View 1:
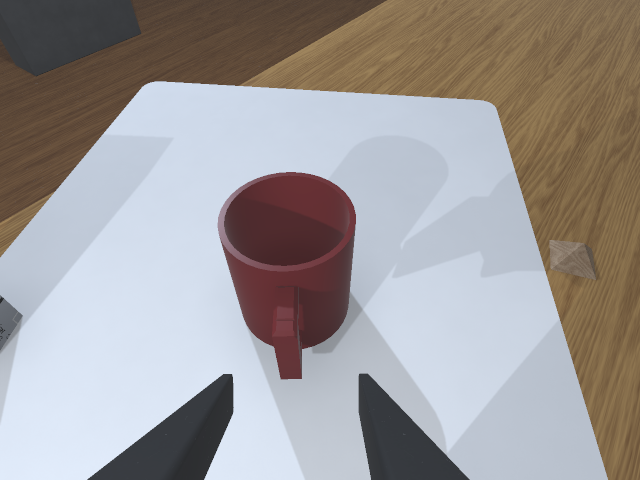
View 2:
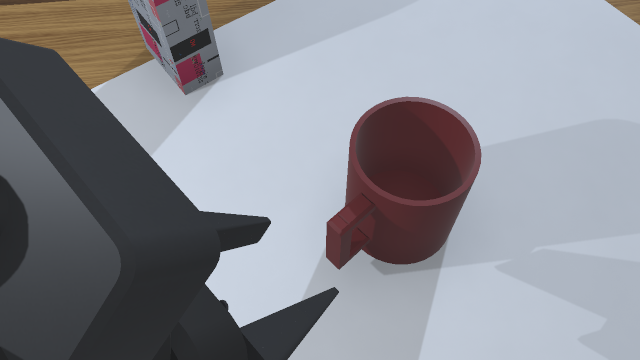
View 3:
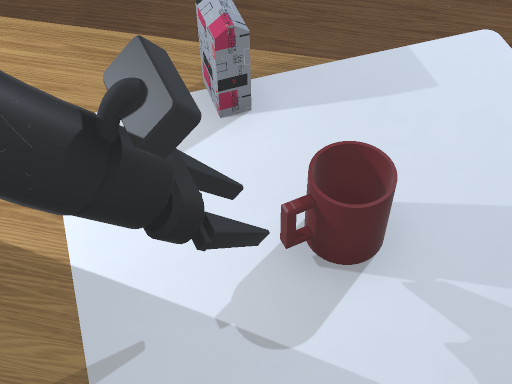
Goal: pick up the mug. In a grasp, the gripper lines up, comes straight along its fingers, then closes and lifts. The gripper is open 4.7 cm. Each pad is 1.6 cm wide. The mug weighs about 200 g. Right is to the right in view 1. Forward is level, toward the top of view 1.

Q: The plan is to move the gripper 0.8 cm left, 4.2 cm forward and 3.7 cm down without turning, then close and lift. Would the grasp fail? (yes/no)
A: no

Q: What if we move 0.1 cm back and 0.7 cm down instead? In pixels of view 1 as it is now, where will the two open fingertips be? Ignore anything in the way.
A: [236, 402] and [357, 401]

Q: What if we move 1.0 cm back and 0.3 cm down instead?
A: [230, 424] and [359, 423]

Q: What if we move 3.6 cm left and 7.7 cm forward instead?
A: [183, 239] and [276, 239]

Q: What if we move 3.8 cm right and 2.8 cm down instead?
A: [332, 417] and [442, 416]

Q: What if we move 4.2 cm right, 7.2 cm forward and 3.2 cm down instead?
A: [336, 283] and [421, 283]

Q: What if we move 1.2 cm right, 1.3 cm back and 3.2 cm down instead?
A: [270, 452] and [383, 451]

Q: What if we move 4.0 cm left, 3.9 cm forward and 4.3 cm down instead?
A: [181, 348] and [271, 348]

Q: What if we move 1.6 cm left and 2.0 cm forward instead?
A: [201, 344] and [316, 344]
